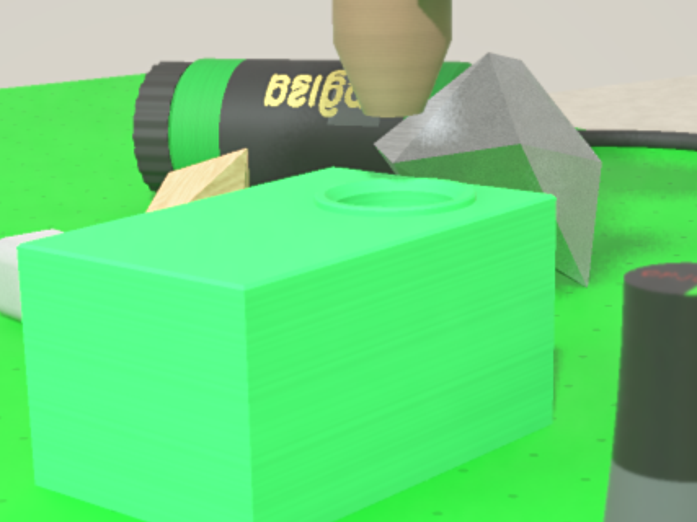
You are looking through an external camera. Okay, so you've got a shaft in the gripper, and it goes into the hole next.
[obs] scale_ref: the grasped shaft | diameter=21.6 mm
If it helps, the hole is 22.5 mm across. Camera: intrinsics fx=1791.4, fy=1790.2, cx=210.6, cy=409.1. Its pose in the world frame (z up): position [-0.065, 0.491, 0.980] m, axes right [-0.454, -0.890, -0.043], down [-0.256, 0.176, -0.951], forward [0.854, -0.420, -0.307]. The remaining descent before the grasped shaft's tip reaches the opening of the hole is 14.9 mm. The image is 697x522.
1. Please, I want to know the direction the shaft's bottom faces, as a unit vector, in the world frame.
[0.00, 0.00, -1.00]
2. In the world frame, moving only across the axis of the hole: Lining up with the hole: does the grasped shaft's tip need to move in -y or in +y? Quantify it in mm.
0.0 mm
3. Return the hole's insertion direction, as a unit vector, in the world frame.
[0.00, 0.00, -1.00]
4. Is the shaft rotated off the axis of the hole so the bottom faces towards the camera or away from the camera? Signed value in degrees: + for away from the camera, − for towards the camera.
0
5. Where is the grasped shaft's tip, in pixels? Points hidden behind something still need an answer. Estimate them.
[393, 112]
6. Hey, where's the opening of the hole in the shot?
[394, 192]
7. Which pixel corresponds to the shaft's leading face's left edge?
[363, 113]
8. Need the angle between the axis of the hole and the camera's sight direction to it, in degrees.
79
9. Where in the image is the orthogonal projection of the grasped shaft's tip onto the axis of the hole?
[394, 112]
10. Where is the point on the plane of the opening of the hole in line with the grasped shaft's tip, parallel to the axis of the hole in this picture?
[394, 192]
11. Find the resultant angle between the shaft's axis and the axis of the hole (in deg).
0
